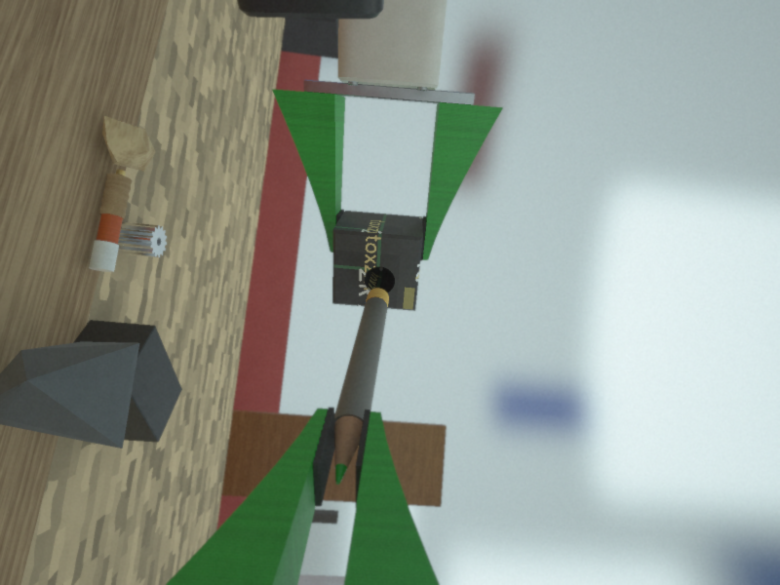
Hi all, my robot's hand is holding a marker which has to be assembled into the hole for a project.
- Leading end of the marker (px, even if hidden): [378, 297]
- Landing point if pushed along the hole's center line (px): [379, 292]
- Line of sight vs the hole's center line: 24 degrees
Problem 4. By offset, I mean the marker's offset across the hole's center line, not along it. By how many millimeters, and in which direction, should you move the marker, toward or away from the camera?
7.2 mm toward the camera
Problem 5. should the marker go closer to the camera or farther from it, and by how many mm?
closer to the camera, 7.2 mm
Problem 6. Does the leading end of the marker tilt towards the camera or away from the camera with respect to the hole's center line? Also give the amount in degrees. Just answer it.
0 degrees
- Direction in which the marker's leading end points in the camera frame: [0.05, -0.42, 0.91]
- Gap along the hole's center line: 6.3 mm
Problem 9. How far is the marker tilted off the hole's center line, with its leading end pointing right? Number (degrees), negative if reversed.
0
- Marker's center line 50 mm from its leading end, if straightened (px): [368, 346]
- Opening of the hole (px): [379, 280]
